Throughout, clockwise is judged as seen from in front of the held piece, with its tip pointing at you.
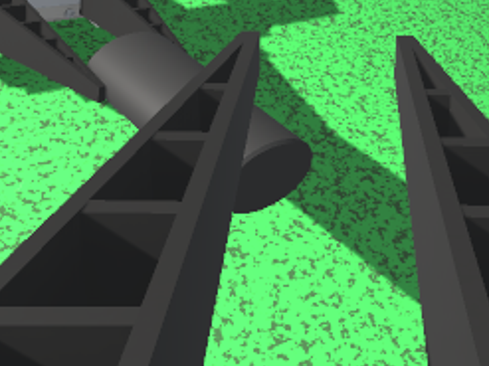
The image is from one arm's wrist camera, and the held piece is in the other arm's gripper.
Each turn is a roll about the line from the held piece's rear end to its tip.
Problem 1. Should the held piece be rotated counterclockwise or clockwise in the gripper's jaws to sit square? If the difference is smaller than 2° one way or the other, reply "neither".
Clockwise
